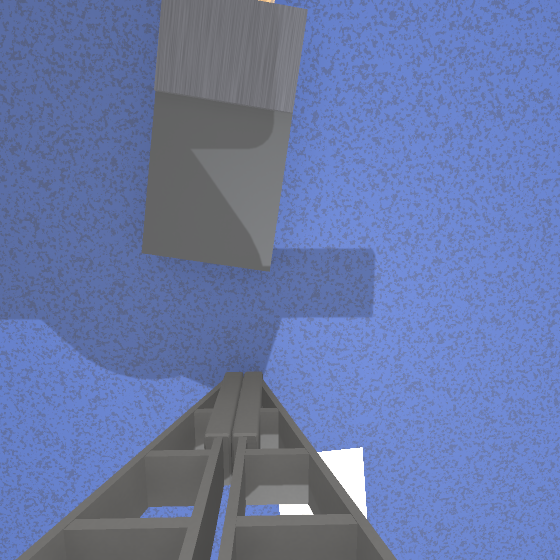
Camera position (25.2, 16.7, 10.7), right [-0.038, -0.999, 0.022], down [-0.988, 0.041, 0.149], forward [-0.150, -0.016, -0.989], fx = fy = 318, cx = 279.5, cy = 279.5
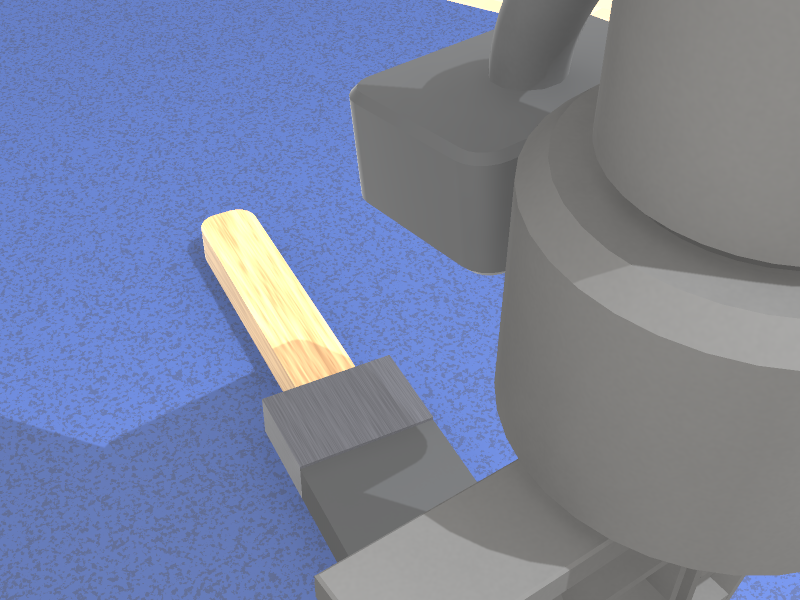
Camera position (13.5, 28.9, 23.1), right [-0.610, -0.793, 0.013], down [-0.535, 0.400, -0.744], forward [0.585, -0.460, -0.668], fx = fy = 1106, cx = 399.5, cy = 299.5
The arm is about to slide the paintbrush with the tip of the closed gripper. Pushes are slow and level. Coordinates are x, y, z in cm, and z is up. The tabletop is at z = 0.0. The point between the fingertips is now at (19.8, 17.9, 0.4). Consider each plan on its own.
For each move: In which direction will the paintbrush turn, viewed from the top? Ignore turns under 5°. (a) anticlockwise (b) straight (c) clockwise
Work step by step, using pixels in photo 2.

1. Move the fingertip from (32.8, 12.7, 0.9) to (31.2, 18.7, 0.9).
Center of mass: (334, 404)
Path: (426, 292) to (289, 409)
Looking along the push, its line passes 0.7 cm right of the center of mass.
Pushing on the right turns it counterclockwise.
Answer: a

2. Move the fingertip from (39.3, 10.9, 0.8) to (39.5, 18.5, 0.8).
Center of mass: (334, 404)
Path: (351, 173) to (150, 255)
Looking along the push, its line passes 8.6 cm right of the center of mass.
Pushing on the right turns it counterclockwise.
Answer: a

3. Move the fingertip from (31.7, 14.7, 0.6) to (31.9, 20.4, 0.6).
Center of mass: (334, 404)
Path: (395, 345) to (221, 430)
Looking along the push, its line passes 0.9 cm right of the center of mass.
Pushing on the right turns it counterclockwise.
Answer: a

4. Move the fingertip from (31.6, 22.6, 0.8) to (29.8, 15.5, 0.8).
Center of mass: (334, 404)
Path: (157, 471) to (413, 391)
Looking along the push, its line passes 0.6 cm right of the center of mass.
Pushing on the right turns it counterclockwise.
Answer: a

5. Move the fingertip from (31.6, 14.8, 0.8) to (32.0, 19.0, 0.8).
Center of mass: (334, 404)
Path: (396, 344) to (265, 401)
Looking along the push, its line passes 1.0 cm right of the center of mass.
Pushing on the right turns it counterclockwise.
Answer: a
